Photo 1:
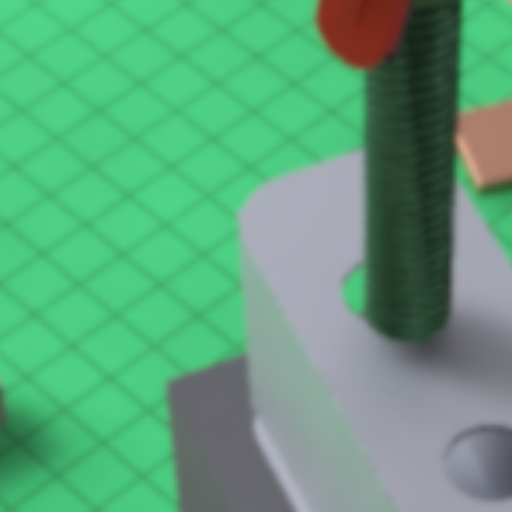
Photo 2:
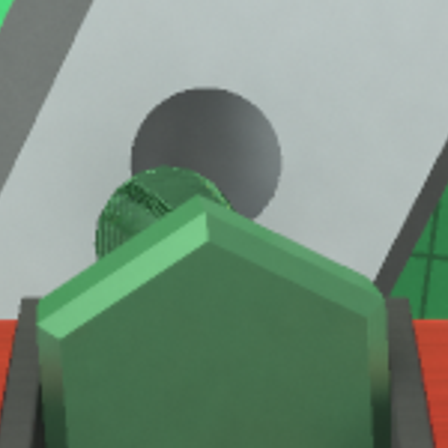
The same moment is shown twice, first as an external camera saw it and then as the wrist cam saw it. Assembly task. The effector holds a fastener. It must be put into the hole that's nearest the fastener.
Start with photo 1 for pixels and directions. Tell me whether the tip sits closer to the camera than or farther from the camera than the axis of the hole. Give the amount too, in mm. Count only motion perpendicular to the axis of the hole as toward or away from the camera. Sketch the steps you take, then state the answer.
Tip at (407,313), hole at (388,289)
Gap along the axis ≈ 2.9 mm
Pushed straight in, it lands at (407,324)
Its miss has a component of 35.0 px closer to the camera
Scale that way ≈ 4.26 px/mm
Offset = 35.0 / 4.26 = 8.2 mm
So: Closer, 8.2 mm
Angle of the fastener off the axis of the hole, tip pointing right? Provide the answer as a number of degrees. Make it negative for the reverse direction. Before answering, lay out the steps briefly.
Tip at (407,313)
50 mm back along its center line: (411,99)
If it were straight, that would be at (403,110)
The difference has a component of 8.4 px right
At about 6.12 px/mm, that's 8.4 / 6.12 = 1.4 mm
Its rear end leans asin(1.4 / 50) = 2° that way, so its tip points left
So: -2
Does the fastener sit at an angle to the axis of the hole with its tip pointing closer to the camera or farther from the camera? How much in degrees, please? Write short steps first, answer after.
Tip at (407,313)
50 mm back along its center line: (411,99)
If it were straight, that would be at (403,110)
The difference has a component of 11.6 px farther from the camera
At about 4.34 px/mm, that's 11.6 / 4.34 = 2.7 mm
Its rear end leans asin(2.7 / 50) = 3° that way, so its tip points closer to the camera
So: Closer, 3°
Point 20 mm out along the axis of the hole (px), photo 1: (386,212)
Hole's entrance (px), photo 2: (206,163)
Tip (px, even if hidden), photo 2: (167,238)
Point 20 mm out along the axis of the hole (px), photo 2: (205,187)
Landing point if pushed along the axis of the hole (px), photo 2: (168,234)
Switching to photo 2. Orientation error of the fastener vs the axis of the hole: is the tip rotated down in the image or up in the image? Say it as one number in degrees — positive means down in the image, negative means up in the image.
1
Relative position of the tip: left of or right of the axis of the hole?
Left
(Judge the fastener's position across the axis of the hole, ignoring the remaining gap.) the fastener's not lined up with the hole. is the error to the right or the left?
to the left
